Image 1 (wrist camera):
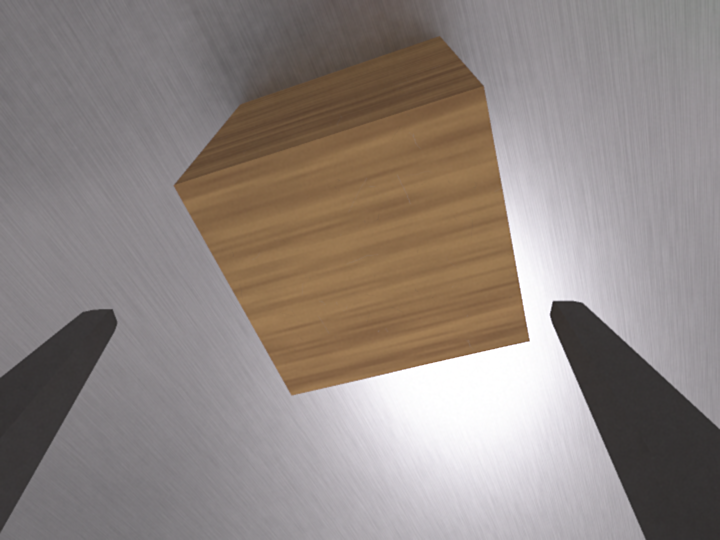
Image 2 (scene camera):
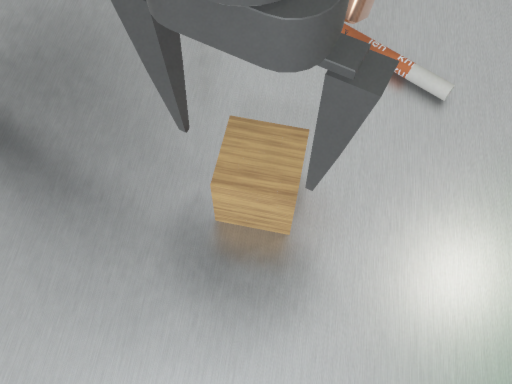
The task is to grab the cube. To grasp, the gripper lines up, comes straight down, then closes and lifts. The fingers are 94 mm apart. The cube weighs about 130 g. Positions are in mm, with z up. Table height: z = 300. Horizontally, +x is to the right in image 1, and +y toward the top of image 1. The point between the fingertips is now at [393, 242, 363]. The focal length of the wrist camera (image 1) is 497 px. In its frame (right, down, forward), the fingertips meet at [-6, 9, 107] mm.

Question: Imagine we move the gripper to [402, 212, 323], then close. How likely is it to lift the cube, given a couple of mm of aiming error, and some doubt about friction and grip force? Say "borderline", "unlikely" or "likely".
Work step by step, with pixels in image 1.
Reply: Open fingertips: [224, 311] and [521, 306]
Their height above the table: 23 mm
Way in: clear.
The fingers overlap it by 37 mm from their tips.
They meet a corner or a slope.
That's too steep for friction to hold.
Answer: unlikely

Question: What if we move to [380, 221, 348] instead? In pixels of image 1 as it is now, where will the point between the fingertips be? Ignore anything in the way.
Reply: [287, 339]

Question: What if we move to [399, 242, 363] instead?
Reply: [362, 311]

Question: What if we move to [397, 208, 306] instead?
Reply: [356, 289]
